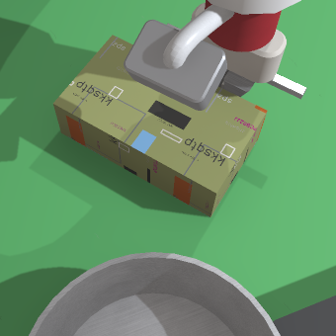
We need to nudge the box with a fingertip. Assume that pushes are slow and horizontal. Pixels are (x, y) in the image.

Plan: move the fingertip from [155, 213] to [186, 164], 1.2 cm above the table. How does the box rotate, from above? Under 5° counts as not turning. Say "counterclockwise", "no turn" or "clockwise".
counterclockwise
